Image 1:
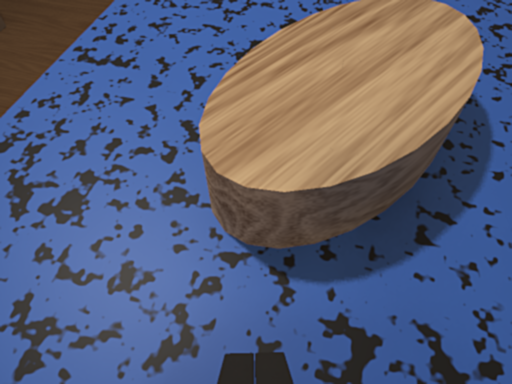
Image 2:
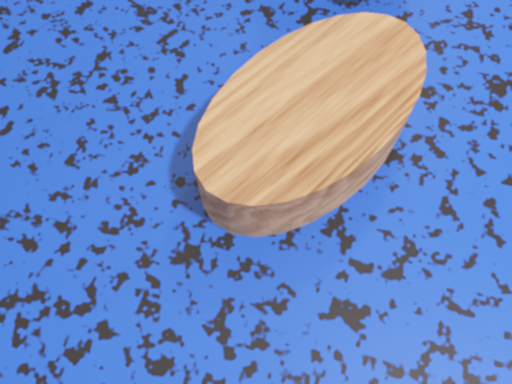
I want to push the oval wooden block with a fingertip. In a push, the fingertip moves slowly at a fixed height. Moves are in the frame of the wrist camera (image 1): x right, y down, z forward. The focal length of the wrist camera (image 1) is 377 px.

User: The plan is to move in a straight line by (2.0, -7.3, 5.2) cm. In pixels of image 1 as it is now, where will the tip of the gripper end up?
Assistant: (299, 154)

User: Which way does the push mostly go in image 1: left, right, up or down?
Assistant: up

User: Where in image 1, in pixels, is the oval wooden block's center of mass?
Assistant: (345, 107)

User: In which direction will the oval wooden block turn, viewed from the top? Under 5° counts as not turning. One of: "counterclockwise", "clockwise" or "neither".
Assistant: clockwise

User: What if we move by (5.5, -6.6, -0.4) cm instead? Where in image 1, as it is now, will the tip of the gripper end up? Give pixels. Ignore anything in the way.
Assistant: (441, 159)

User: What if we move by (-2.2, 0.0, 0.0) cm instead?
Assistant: (182, 377)

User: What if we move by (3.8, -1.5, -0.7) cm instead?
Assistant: (389, 338)

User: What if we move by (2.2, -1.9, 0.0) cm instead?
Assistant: (328, 313)
